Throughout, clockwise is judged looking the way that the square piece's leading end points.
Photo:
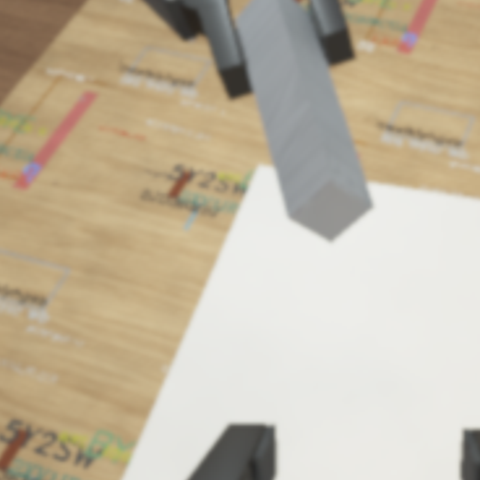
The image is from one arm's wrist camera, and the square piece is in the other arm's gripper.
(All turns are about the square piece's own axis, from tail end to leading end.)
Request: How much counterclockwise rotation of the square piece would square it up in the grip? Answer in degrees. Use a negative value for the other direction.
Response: +31

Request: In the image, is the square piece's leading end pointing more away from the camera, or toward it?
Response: Toward

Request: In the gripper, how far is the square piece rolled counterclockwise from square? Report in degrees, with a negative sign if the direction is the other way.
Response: -31
